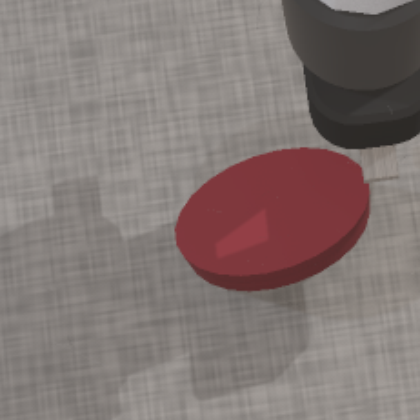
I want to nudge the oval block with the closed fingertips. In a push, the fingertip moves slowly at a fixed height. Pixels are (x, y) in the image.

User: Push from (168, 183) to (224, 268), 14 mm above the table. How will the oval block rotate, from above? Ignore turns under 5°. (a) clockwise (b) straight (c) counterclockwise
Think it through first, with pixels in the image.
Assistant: In the image, it goes mostly down.
The center of mass is at (275, 221).
The push's line passes left of the center of mass.
Pushing down, left of the center of mass, turns it counterclockwise.
Answer: c
